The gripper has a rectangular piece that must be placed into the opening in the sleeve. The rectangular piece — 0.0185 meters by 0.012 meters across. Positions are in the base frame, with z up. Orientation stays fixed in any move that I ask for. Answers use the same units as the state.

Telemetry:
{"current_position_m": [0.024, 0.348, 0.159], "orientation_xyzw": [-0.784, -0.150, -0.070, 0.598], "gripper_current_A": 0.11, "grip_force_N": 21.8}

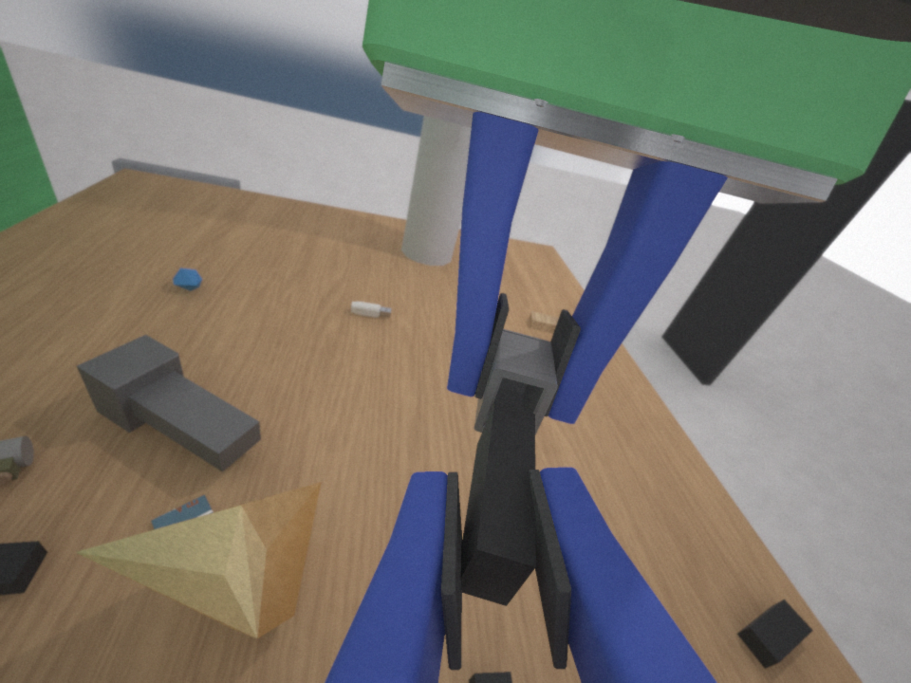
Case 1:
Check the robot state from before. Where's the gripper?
[0.024, 0.348, 0.159]
